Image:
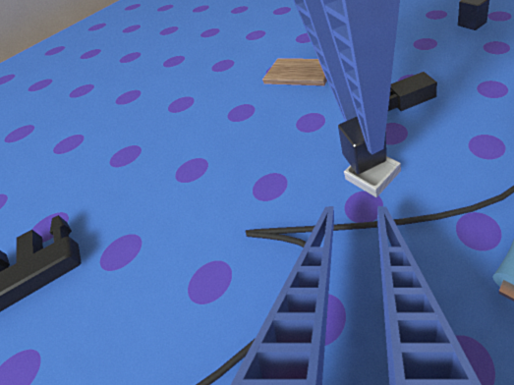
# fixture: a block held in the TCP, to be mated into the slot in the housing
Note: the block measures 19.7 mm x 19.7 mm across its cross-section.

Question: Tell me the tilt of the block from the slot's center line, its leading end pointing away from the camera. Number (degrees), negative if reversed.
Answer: 2.5
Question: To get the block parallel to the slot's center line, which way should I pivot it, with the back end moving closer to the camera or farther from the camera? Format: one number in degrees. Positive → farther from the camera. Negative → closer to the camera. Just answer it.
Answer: 2.5
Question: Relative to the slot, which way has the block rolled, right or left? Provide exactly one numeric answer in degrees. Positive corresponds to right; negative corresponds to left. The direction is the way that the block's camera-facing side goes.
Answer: -21.0
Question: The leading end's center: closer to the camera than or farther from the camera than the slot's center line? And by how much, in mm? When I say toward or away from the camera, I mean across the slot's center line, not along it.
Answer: 5.9 mm farther
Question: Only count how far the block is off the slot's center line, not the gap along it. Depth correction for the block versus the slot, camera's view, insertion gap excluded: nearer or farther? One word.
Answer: nearer
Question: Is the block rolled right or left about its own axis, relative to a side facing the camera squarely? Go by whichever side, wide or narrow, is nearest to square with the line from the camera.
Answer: right
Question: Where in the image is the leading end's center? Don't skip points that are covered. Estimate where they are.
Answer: (364, 157)
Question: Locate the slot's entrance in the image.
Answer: (372, 166)
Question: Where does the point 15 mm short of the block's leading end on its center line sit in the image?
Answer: (362, 139)
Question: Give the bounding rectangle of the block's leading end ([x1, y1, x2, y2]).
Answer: [343, 141, 386, 174]
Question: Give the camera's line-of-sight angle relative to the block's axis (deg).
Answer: 41.2
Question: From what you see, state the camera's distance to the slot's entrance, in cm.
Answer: 20.1 cm
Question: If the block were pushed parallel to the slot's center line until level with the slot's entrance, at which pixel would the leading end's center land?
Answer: (364, 160)
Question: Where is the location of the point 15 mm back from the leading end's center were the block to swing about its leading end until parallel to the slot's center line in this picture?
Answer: (361, 138)
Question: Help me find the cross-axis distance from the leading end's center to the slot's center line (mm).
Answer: 6.9
